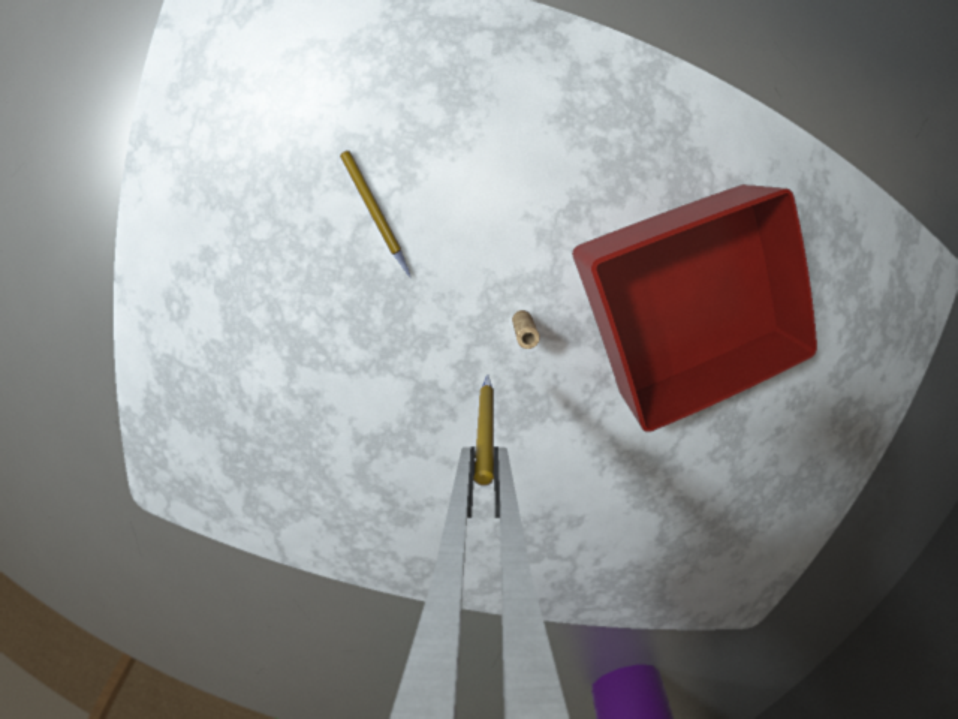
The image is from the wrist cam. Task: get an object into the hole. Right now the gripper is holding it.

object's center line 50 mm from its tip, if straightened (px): [490, 431]
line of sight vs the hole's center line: 20°
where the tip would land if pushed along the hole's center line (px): [486, 357]
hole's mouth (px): [528, 338]
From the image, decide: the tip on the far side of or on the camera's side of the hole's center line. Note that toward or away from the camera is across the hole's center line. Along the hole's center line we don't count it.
far side
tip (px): [487, 375]
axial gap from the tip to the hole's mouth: 22.1 mm
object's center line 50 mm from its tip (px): [485, 433]
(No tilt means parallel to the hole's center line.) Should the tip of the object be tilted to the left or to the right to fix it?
The tip should be tilted to the left.
